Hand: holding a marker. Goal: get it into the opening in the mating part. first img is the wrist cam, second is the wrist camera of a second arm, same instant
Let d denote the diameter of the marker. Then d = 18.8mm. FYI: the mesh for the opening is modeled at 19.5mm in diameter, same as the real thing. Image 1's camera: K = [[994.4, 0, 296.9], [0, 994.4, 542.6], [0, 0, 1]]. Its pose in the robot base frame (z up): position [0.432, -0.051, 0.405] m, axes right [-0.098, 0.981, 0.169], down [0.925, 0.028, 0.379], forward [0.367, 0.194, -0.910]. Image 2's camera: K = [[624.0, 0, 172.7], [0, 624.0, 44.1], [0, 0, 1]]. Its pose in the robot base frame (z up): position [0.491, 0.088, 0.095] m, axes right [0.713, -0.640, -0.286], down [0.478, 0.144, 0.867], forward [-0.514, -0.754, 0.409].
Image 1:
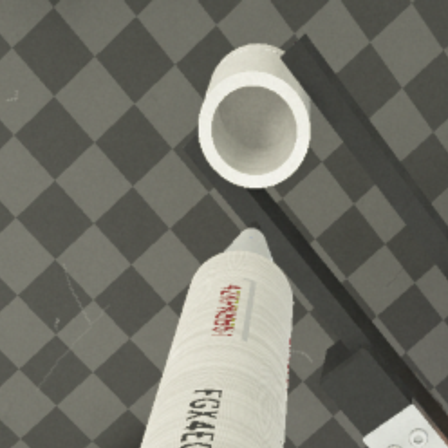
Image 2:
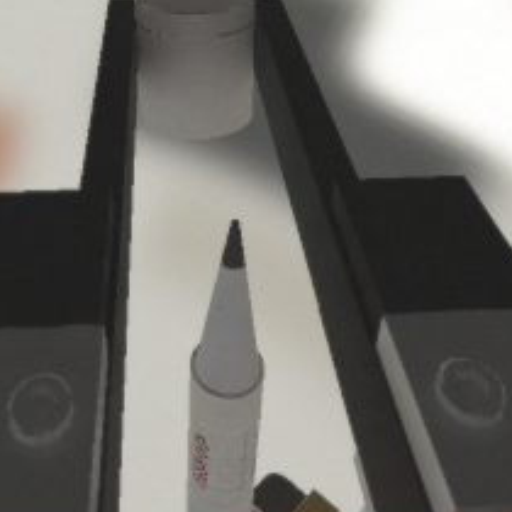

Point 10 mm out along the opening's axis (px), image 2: (196, 150)

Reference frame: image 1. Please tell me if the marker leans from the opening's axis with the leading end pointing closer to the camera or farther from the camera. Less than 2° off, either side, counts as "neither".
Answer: Farther

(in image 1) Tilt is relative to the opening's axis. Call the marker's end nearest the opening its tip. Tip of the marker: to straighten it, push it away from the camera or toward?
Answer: Toward
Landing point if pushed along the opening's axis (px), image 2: (236, 133)
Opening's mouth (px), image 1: (254, 131)
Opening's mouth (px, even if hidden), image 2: (196, 111)
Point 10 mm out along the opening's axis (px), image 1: (251, 144)

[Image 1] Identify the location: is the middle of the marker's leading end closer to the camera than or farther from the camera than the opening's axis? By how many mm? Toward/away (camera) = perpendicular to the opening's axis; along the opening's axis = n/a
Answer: Farther, 12.8 mm

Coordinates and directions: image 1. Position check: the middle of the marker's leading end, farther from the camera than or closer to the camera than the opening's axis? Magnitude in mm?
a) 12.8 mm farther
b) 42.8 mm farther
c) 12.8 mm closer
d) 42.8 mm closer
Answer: a
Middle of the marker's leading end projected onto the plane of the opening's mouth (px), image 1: (259, 190)
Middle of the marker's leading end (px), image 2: (235, 221)
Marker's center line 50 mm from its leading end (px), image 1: (238, 313)
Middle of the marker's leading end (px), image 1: (254, 225)

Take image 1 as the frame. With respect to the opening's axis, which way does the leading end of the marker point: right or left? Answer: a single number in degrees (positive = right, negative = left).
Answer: 1

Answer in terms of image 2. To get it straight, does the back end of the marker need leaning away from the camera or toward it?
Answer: Toward the camera

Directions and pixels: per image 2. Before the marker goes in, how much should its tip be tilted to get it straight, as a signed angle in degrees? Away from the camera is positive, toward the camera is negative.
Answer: +3°

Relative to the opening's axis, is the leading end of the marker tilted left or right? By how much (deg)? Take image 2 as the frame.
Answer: Right, 2°
